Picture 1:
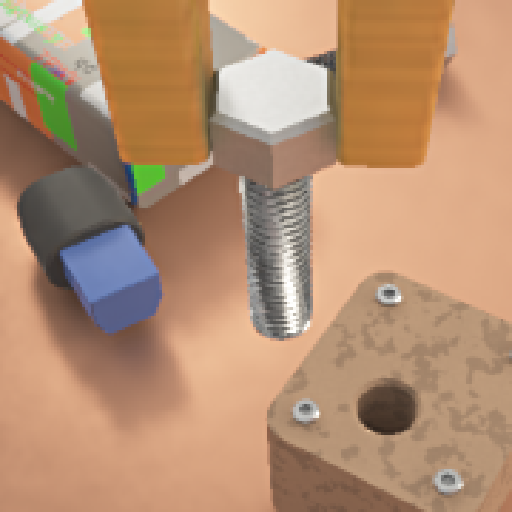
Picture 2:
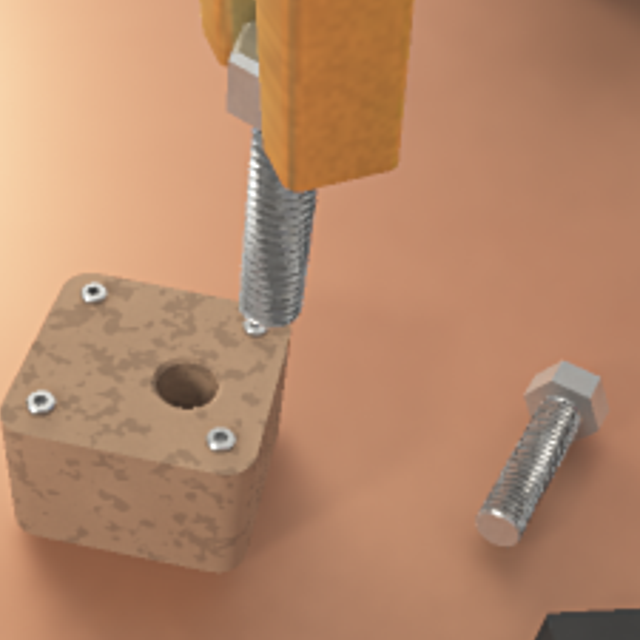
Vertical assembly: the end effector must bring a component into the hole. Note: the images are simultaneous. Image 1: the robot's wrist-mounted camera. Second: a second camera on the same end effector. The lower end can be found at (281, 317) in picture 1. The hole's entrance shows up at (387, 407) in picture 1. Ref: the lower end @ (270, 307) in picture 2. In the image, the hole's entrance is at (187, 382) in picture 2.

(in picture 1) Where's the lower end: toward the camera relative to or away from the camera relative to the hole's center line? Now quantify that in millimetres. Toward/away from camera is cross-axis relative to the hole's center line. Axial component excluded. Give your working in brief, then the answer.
Picture 1: lower end at (281, 317), hole at (387, 407)
Picture 2: lower end at (270, 307), hole at (187, 382)
Let g be the gap along the axis, d the offset away from picture 1's camera, and s the offset to the right in picture 1
s ≈ -15.0 mm
In picture 1 it looks 9.9 mm out along the axis: 0.56 g + 0.82 d + 0.07 s = 9.9
In picture 2 it looks 9.5 mm out along the axis: 0.67 g - 0.19 d + 0.72 s = 9.5
Solving: g = 28.6 mm, d = -6.1 mm
Final answer: toward, 6.1 mm
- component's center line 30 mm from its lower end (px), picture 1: (274, 138)
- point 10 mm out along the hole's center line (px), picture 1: (390, 368)
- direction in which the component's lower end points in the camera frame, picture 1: [0.00, 0.59, 0.81]
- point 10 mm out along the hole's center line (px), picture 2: (189, 335)
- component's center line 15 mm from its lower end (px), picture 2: (280, 212)
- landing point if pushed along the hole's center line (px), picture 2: (254, 451)
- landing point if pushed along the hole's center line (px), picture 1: (285, 437)
